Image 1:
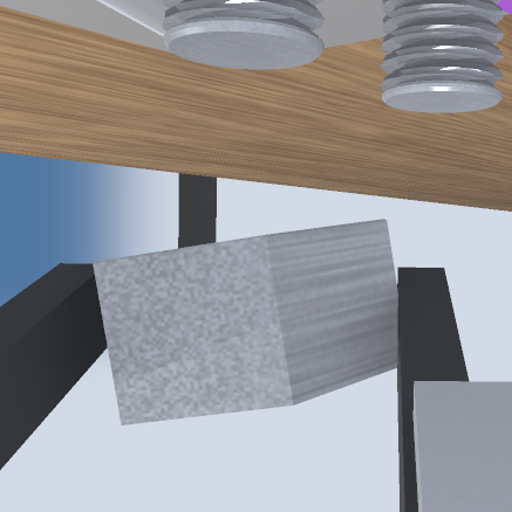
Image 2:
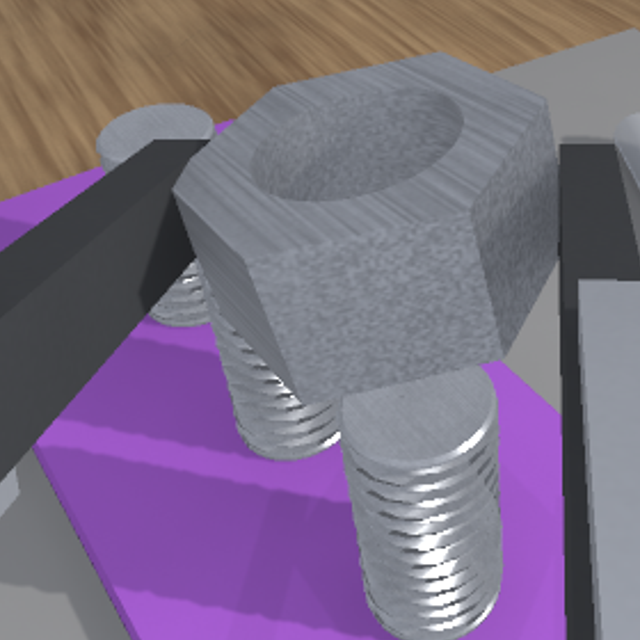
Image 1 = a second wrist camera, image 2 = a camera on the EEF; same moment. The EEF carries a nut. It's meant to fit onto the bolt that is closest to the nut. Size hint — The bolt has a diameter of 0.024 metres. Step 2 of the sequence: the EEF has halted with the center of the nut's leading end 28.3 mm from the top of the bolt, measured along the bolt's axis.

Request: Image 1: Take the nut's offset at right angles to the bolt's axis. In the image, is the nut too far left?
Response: Yes
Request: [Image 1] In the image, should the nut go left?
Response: No
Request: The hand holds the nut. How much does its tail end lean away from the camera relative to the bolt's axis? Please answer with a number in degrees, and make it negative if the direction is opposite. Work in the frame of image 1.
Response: 0
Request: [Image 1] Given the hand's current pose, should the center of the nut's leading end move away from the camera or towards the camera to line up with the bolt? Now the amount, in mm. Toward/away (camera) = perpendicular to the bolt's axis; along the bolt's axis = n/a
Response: away, 5.3 mm
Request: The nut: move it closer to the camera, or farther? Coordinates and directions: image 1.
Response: Farther
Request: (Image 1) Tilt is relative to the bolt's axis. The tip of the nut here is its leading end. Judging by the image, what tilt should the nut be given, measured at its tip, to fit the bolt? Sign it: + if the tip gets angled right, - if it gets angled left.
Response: 10°
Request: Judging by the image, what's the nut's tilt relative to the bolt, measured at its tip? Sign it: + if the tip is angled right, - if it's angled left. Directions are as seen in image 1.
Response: -10°
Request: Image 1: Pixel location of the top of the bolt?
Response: (244, 52)
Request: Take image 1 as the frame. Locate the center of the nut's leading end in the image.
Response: (234, 242)
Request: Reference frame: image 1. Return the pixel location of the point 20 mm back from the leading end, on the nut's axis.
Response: (257, 379)
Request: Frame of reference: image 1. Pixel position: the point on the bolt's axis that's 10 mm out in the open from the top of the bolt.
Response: (243, 119)
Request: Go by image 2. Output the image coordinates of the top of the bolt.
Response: (417, 400)
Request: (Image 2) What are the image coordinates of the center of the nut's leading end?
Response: (399, 277)
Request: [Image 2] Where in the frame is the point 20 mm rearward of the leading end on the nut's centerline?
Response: (358, 142)
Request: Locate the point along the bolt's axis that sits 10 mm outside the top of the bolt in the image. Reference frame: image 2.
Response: (412, 351)
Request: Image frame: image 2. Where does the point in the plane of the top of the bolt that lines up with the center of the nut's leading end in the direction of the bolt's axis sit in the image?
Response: (414, 429)
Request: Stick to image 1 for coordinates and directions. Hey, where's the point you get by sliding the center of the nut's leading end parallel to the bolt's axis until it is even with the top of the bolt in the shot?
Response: (236, 42)
